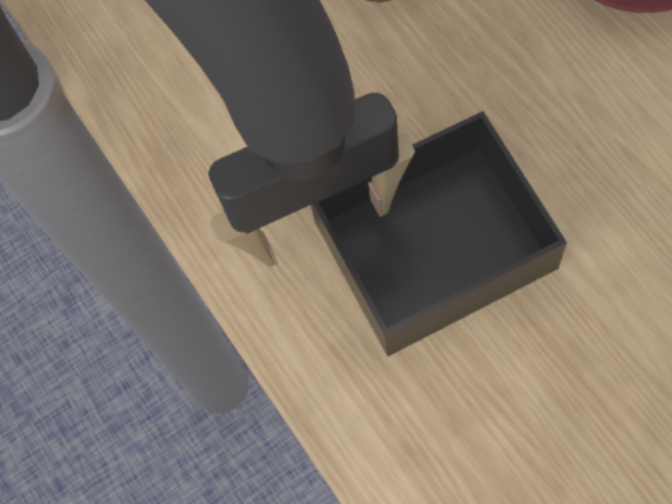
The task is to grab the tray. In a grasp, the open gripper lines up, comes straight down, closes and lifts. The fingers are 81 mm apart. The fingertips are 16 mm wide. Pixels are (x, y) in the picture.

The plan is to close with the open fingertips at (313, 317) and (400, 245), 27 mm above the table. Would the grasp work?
Yes
